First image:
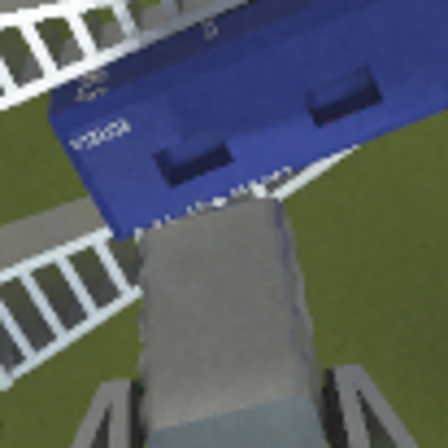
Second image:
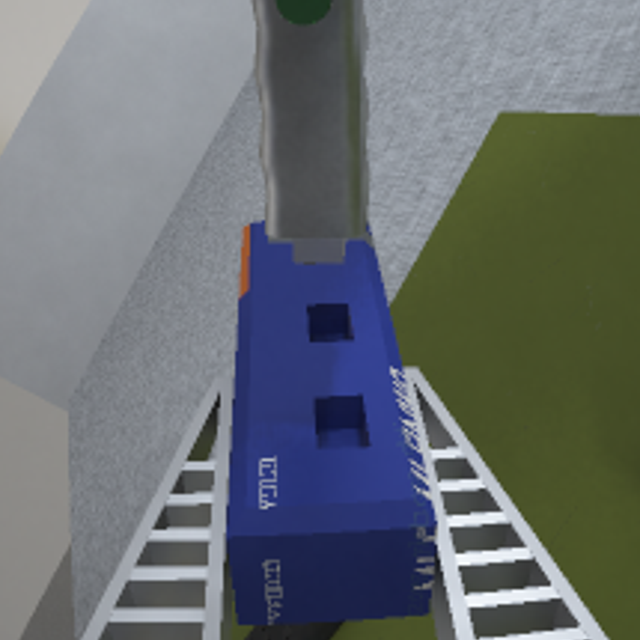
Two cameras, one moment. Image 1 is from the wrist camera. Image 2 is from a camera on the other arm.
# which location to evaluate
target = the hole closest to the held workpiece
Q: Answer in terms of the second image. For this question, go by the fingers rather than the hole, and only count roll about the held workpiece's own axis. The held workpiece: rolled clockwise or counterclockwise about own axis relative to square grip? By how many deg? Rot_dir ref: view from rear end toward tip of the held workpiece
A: counterclockwise, 13.6°

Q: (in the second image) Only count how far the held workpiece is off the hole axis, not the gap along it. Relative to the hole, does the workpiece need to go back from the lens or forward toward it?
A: Forward toward the lens, 3.2 mm.

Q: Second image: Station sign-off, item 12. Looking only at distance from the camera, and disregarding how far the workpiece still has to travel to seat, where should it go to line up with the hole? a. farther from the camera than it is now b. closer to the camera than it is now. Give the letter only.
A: b

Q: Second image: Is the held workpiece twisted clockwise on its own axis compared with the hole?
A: yes

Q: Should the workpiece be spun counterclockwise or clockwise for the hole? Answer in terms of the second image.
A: Counterclockwise

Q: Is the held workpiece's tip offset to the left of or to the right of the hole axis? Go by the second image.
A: left
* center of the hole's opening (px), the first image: (193, 158)
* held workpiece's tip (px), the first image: (216, 224)
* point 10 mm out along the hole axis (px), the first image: (195, 192)
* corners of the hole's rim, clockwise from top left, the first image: (151, 154), (217, 126), (235, 162), (169, 188)
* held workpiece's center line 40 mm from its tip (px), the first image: (234, 419)
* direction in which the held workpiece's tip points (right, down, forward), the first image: [-0.02, -0.48, 0.88]
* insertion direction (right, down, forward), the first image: [-0.02, -0.49, 0.87]
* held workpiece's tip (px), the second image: (322, 244)
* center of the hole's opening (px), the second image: (340, 421)
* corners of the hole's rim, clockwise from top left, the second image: (313, 397), (362, 394), (370, 447), (317, 449)
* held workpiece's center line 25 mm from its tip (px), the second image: (314, 34)
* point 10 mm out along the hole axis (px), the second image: (340, 356)
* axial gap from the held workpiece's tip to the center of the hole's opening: 23.6 mm
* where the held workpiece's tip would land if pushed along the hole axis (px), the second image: (325, 406)
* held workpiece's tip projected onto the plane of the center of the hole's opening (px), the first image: (208, 140)

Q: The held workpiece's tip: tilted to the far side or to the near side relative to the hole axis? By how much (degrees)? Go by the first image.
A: far side, 0.6°

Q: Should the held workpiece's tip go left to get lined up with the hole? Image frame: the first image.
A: yes

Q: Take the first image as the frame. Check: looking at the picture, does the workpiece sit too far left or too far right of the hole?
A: Too far right
